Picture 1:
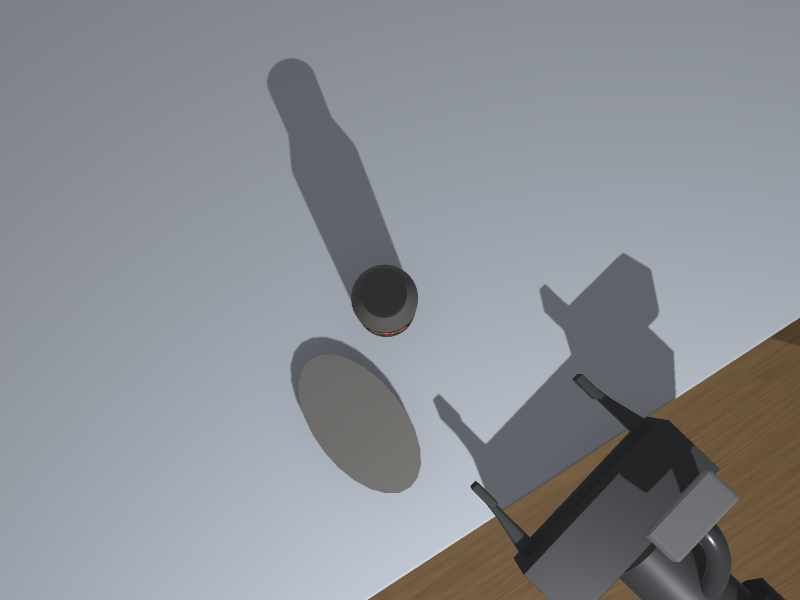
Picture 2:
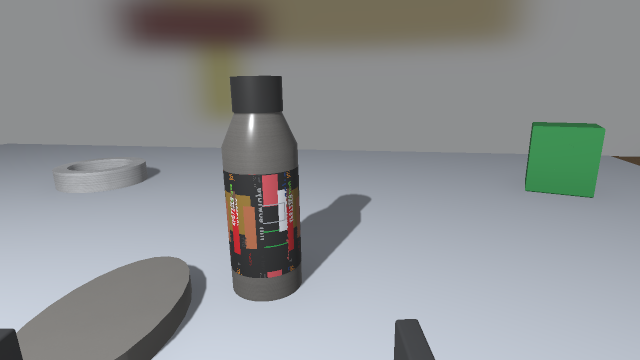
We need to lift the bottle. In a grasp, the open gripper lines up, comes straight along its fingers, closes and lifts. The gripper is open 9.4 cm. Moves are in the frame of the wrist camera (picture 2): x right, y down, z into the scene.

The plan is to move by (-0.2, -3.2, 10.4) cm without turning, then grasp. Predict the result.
A finger catches its edge, and pushes it aside.

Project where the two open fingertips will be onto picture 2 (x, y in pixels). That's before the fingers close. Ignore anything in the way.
(177, 200) and (351, 197)
